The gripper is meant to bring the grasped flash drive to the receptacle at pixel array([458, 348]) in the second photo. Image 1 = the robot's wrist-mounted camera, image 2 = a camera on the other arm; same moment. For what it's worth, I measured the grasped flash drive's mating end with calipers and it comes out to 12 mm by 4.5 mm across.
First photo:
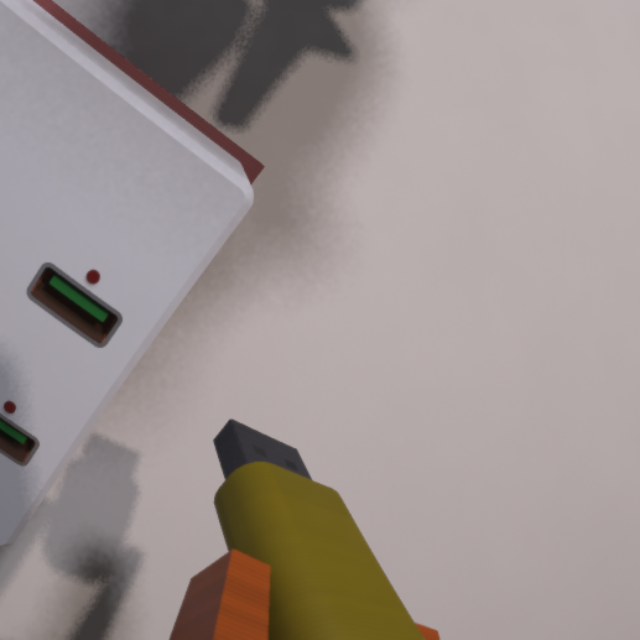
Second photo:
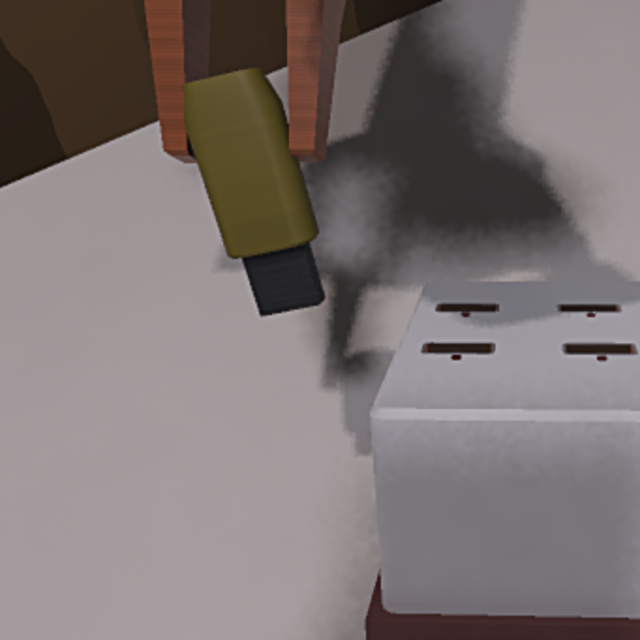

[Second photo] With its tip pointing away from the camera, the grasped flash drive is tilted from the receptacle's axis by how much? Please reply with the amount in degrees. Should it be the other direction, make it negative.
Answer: -3

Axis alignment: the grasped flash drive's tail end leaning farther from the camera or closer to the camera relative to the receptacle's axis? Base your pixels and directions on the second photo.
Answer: Farther

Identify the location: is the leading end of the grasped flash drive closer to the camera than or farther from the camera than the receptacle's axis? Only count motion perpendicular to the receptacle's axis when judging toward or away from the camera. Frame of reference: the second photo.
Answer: Farther

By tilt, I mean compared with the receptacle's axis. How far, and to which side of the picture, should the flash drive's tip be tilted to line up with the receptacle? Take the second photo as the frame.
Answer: 11° to the left

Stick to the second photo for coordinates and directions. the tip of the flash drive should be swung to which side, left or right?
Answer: left

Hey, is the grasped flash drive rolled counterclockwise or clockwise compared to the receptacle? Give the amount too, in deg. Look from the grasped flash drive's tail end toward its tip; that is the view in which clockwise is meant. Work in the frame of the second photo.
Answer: 0°

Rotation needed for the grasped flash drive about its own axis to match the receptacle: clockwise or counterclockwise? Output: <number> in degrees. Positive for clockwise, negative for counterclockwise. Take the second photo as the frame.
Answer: 0

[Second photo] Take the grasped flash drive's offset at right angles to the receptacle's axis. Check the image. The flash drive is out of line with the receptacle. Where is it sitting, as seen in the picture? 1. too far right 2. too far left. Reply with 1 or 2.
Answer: 2

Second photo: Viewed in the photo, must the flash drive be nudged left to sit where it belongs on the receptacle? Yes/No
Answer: No
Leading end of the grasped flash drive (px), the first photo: (255, 444)
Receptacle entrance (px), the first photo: (73, 305)
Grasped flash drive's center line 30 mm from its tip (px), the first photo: (327, 608)
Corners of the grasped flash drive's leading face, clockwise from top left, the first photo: (230, 416), (297, 448), (279, 470), (211, 440)
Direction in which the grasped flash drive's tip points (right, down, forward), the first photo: [-0.37, -0.26, 0.89]
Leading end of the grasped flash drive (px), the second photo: (293, 307)
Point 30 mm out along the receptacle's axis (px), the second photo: (454, 191)
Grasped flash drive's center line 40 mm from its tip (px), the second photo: (227, 92)
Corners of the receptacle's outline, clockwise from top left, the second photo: (426, 343), (492, 343), (491, 353), (423, 352)
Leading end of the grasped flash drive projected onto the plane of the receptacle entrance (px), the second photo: (297, 348)
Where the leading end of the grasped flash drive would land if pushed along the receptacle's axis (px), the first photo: (251, 418)
